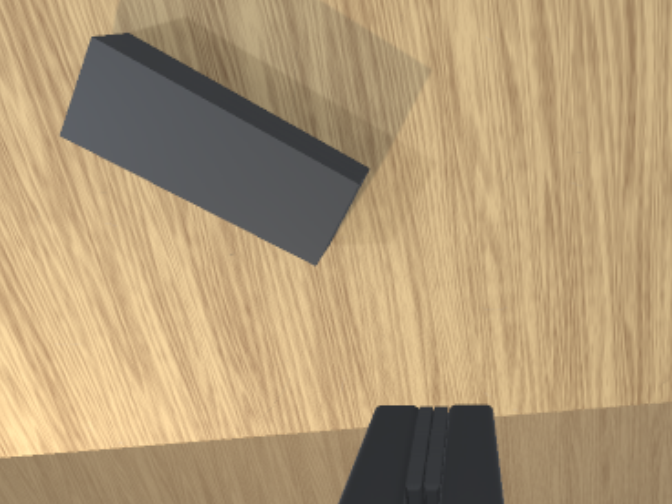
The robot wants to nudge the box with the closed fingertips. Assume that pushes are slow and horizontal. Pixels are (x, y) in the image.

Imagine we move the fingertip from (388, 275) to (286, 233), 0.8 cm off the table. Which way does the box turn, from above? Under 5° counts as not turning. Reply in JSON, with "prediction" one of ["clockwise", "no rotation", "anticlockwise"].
{"prediction": "clockwise"}
